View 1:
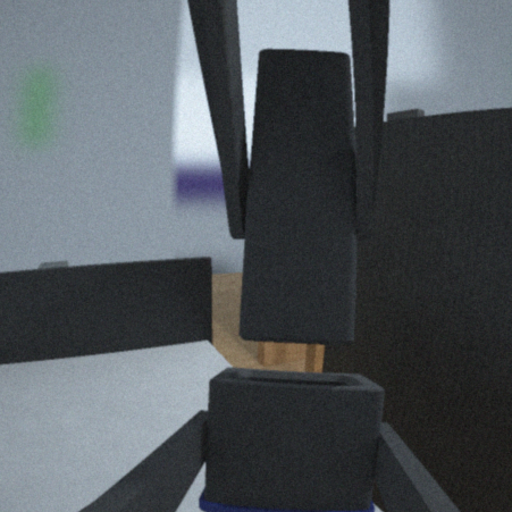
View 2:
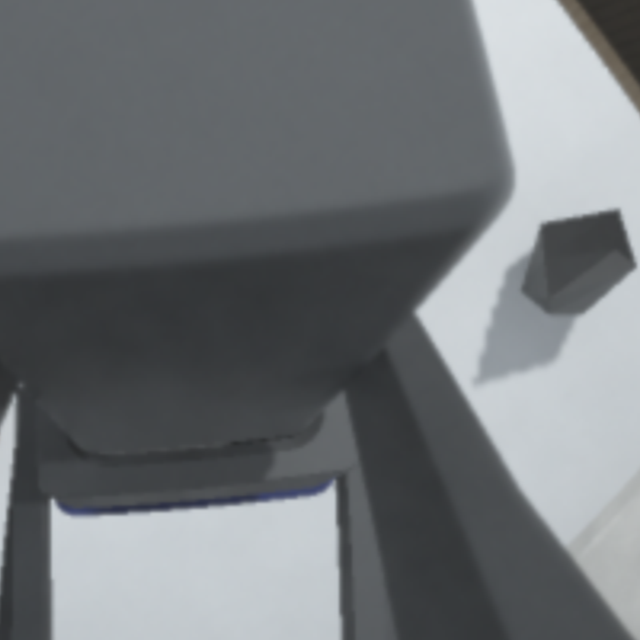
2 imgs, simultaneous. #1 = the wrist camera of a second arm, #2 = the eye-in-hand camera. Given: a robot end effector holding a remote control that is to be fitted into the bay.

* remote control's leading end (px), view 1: (295, 342)
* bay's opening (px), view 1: (295, 377)
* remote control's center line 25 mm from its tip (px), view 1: (299, 255)
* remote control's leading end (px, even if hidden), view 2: (187, 378)
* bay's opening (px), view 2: (191, 377)
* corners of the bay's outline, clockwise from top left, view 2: (73, 317), (297, 297), (313, 434), (80, 455)
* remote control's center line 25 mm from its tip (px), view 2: (189, 343)
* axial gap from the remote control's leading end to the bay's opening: 10.4 mm
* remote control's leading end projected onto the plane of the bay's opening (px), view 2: (186, 390)
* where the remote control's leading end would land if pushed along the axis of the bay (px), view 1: (293, 378)
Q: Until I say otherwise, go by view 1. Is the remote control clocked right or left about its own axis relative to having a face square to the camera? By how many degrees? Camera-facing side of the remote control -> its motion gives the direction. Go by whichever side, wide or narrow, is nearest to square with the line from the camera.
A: right, 2.0 degrees
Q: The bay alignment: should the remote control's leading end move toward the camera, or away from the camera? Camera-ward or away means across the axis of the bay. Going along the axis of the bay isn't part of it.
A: away
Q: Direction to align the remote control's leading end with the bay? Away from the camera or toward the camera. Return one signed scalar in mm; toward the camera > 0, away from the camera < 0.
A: -1.9
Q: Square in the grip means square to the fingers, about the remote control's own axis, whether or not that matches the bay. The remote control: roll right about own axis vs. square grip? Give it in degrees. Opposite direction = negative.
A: 9.9
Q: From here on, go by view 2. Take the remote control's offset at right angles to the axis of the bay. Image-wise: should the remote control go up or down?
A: Up
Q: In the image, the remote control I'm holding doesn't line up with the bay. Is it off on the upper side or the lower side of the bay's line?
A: lower
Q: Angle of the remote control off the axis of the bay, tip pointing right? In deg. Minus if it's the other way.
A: 0.4
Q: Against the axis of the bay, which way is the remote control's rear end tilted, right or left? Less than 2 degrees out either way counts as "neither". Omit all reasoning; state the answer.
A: neither
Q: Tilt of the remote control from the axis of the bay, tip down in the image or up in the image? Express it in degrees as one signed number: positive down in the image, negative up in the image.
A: 0.0
